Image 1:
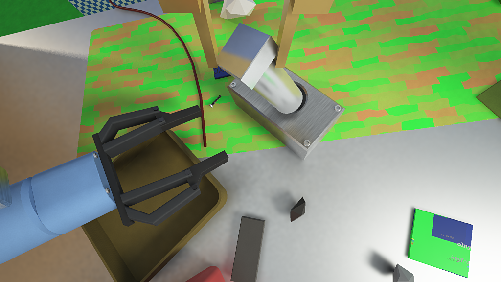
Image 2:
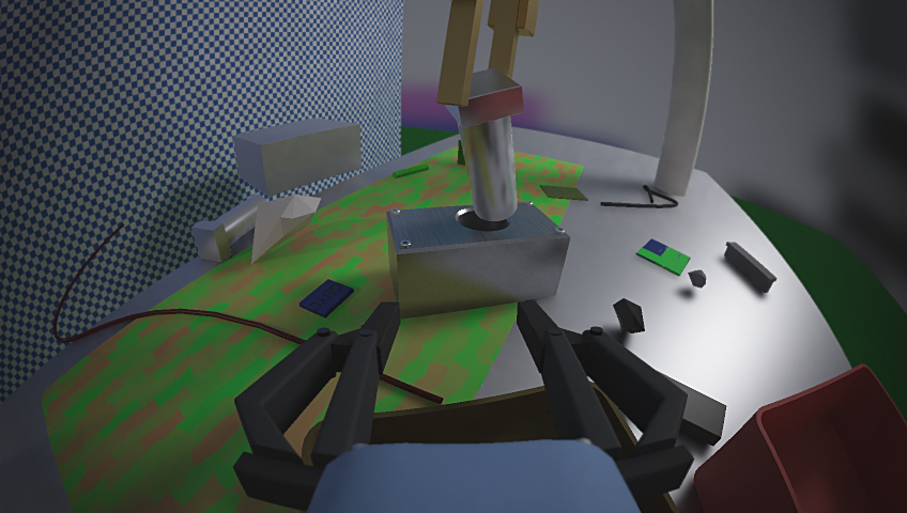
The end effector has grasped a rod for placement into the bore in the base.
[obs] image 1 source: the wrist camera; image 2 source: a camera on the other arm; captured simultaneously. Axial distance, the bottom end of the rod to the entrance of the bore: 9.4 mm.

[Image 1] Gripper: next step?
Tilt the rod's top 23 degrees right, pivoting on its bottom. Shift the rod 8.1 mm farther from the camera. Then push it straight in.
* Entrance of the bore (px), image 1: (289, 97)
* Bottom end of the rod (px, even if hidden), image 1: (289, 100)
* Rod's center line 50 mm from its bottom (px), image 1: (263, 74)
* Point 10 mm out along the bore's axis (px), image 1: (289, 92)
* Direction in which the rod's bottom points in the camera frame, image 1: [0.52, 0.24, 0.82]
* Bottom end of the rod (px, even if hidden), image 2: (495, 208)
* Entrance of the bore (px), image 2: (483, 218)
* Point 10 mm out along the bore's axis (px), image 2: (484, 203)
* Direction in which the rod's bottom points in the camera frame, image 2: [0.18, 0.63, 0.75]
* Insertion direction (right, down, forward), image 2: [-0.05, 0.86, 0.51]
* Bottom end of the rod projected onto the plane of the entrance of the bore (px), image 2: (494, 222)
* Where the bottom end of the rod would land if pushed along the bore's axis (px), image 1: (289, 104)
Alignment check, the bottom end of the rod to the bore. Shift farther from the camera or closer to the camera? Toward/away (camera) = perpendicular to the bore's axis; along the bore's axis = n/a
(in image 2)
Farther
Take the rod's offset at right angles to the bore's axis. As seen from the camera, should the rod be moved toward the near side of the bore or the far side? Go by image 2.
far
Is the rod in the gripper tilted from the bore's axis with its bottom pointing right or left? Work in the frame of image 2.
Right
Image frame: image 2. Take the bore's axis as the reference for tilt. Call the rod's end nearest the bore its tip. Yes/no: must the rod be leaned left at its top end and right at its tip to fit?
no
